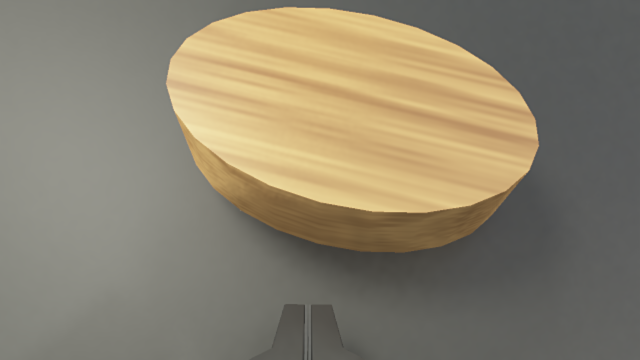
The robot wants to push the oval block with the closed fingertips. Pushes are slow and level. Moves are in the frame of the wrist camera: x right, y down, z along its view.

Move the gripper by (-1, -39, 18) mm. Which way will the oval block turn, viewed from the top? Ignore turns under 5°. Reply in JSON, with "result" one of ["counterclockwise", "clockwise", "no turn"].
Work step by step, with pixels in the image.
The push goes from (307, 337) to (306, 177).
In the image, it goes mostly up.
The center of mass is at (345, 131). Projected to the push's height, it's at (344, 140).
The push's line passes left of the center of mass.
Pushing up, left of the center of mass, turns it clockwise.
Answer: {"result": "clockwise"}

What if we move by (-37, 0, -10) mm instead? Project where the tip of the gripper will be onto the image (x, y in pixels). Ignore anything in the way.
(143, 349)

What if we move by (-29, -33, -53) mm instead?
(104, 214)

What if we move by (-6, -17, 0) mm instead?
(284, 269)

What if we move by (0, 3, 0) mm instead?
(307, 348)

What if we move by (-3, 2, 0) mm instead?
(294, 346)
